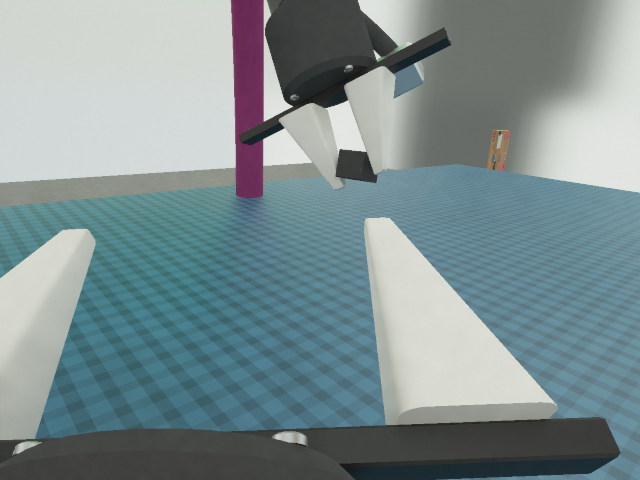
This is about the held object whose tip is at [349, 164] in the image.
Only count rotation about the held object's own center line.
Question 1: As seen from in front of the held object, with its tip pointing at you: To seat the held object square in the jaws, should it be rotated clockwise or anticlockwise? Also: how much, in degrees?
Anticlockwise, 28°
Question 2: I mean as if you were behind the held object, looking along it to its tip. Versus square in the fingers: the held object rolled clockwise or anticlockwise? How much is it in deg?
Anticlockwise, 28°
